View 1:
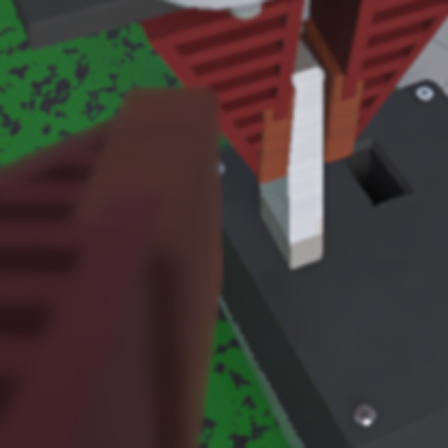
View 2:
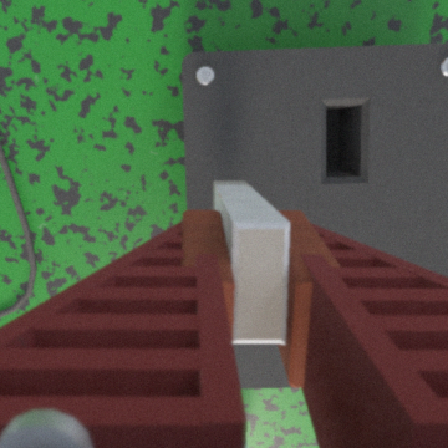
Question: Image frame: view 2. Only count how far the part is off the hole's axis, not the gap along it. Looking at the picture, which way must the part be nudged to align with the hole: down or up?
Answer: Up
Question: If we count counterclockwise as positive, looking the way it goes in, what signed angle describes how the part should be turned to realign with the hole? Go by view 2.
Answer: 2°
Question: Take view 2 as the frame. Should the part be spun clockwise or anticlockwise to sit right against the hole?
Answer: anticlockwise
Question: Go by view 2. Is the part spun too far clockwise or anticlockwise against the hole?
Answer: clockwise
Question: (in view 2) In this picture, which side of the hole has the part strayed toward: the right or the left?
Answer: It has strayed toward the left.
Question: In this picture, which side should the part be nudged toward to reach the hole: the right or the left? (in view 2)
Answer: It should be nudged toward the right.
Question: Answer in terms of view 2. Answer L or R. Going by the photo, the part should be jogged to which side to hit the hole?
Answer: R
